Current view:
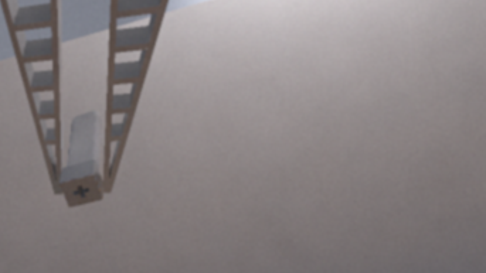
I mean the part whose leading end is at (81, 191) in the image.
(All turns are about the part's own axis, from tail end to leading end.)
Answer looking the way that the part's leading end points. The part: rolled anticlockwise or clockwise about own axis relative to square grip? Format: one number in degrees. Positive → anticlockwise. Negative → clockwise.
-16.1
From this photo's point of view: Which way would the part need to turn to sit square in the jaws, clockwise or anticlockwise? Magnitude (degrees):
clockwise, 16.1°
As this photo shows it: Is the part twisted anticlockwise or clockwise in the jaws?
anticlockwise
